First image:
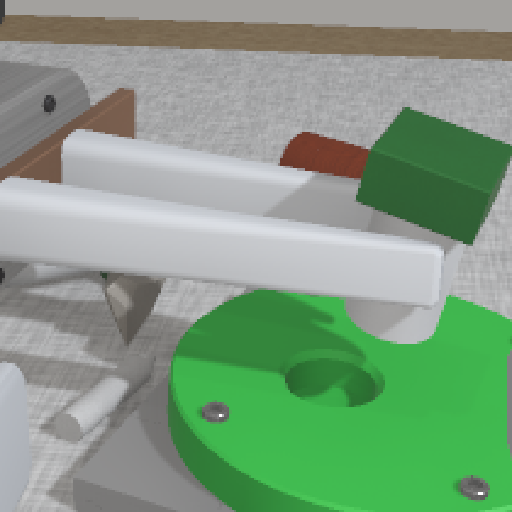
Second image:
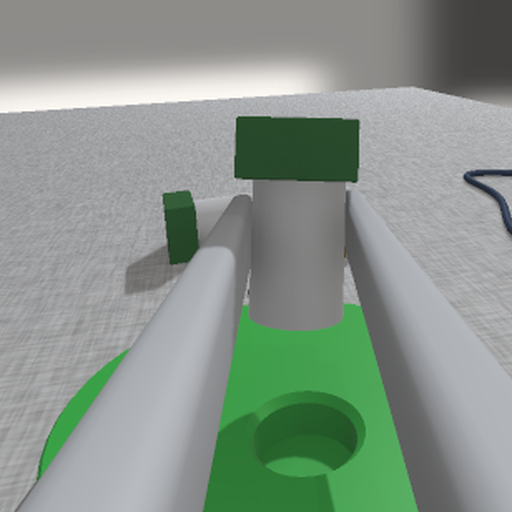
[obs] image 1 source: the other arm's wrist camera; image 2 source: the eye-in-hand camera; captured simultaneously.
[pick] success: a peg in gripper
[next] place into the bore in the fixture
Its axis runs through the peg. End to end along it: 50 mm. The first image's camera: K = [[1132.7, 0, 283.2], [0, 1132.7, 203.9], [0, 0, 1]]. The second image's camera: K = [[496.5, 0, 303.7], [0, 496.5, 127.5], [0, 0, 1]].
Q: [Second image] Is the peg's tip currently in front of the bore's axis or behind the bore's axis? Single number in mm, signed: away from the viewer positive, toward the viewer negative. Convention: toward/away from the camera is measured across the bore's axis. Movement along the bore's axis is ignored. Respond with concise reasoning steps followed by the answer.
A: The second image: tip at (295, 314), bore at (304, 428)
The first image: tip at (390, 314), bore at (331, 376)
Let g be the gap along the axis, d the offset away from the second image's camera, and s the offset to the right in the second image
s ≈ -1.1 mm
In the second image it looks 25.5 mm out along the axis: 0.8 g + 0.6 d = 25.5
In the first image it looks 13.2 mm across the axis (right is positive): 0.99 d - 0.17 s = 13.2
Solving: g = 22.0 mm, d = 13.1 mm
Final answer: +13.1
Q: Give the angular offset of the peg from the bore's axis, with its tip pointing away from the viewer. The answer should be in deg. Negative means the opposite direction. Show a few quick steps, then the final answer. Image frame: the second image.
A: If it were straight, the peg would be seen about 64° from end-on
It's seen about 73° from end-on
Its back end leans 73 - 64 = 9° away from the viewer, so its tip points toward the viewer
Final answer: -9
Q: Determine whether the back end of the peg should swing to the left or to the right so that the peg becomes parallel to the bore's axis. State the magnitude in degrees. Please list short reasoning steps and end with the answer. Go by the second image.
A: Tip at (295, 314)
50 mm back along its center line: (301, 123)
If it were straight, that would be at (287, 123)
The difference has a component of 13.7 px to the right
At about 3.86 px/mm, that's 13.7 / 3.86 = 3.5 mm
Its back end leans asin(3.5 / 50) = 4° that way, so its tip points to the left
Final answer: 4° left
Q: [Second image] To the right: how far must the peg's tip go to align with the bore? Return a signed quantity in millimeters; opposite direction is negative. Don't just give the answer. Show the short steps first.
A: Tip at (295, 314), bore at (304, 428)
Gap along the axis ≈ 22.0 mm
Pushed straight in, it lands at (299, 394)
Its miss has a component of 4.4 px to the left
Scale that way ≈ 3.97 px/mm
Offset = 4.4 / 3.97 = 1.1 mm
Final answer: +1.1
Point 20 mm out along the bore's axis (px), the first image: (339, 312)
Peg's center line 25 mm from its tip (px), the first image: (416, 234)
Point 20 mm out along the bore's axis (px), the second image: (301, 348)
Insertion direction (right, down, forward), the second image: [0.04, 0.99, 0.10]
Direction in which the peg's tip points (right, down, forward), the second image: [-0.03, 1.00, -0.06]
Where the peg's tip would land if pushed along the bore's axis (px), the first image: (380, 385)
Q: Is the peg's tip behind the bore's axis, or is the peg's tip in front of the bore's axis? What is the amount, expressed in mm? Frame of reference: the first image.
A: 0.8 mm in front
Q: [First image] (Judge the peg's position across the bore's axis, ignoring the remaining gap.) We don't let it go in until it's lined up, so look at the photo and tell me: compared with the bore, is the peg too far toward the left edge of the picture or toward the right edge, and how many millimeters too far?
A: Toward the right edge, 13.2 mm
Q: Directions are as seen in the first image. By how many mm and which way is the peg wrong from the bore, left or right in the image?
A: 13.2 mm right
